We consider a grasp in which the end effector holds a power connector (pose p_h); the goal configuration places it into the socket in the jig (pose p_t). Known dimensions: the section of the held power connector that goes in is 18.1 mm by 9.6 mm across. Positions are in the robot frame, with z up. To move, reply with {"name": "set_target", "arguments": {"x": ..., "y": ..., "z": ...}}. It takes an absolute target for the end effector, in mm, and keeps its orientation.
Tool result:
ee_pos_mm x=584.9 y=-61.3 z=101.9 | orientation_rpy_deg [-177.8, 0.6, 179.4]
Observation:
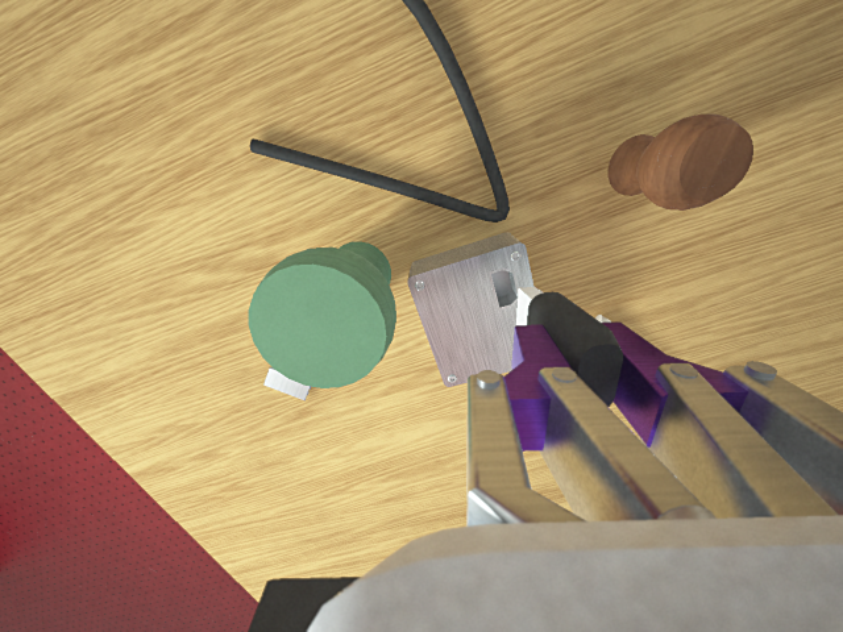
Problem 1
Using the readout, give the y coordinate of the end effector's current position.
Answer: -61.3
